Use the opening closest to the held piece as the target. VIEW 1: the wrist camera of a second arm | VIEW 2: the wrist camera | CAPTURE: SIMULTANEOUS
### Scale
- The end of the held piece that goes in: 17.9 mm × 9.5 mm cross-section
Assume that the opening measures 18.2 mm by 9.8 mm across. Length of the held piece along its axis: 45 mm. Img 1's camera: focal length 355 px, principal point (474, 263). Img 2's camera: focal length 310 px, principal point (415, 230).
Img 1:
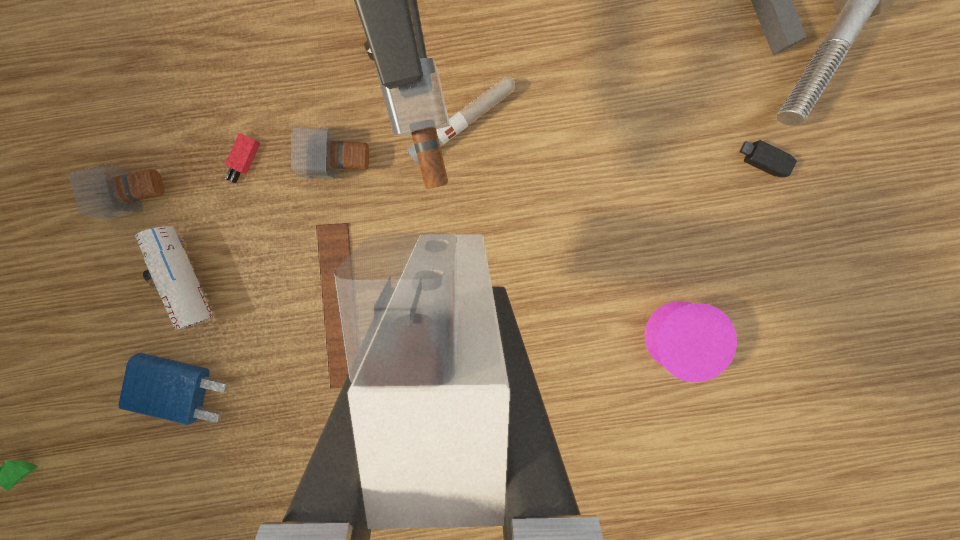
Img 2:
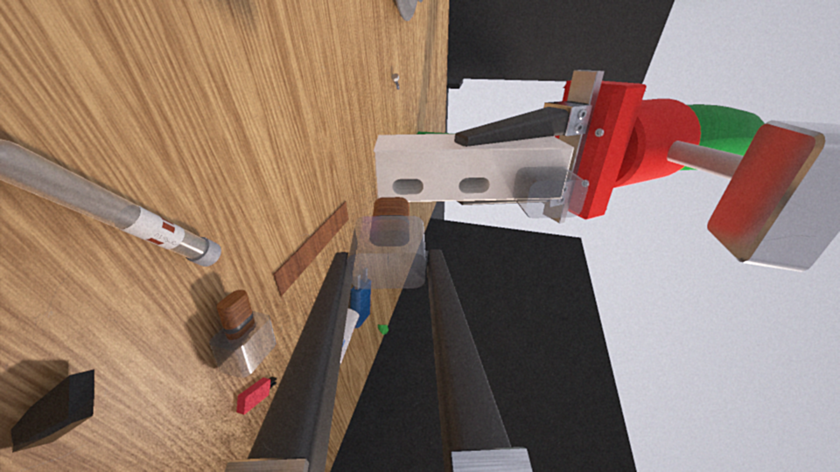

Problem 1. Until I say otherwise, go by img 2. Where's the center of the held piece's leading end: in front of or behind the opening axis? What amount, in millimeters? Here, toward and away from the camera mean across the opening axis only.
0.1 mm in front
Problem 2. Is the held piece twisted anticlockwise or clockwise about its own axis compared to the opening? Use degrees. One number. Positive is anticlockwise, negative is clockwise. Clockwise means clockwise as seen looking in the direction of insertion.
0
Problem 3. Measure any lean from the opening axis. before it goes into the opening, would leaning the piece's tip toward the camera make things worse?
yes
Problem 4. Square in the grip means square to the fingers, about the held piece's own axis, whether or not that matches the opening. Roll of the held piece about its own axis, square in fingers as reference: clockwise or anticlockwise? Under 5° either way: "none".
none
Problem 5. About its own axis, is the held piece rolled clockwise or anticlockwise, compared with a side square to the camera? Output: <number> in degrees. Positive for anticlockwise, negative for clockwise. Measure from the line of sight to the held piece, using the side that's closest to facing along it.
6
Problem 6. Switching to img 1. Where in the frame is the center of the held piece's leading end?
(437, 185)
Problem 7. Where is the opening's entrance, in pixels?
(436, 245)
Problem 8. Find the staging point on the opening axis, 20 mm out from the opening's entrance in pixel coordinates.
(434, 199)
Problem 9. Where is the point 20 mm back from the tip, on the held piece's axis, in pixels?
(425, 137)
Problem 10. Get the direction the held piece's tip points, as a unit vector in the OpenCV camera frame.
[0.21, 0.92, 0.32]
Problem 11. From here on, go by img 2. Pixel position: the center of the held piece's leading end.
(391, 204)
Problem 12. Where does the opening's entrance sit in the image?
(407, 186)
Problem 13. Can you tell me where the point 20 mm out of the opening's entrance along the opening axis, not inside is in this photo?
(408, 201)
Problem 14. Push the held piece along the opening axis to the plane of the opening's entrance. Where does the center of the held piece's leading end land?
(393, 186)
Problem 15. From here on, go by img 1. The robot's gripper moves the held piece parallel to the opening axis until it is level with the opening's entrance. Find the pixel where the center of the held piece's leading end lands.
(439, 239)
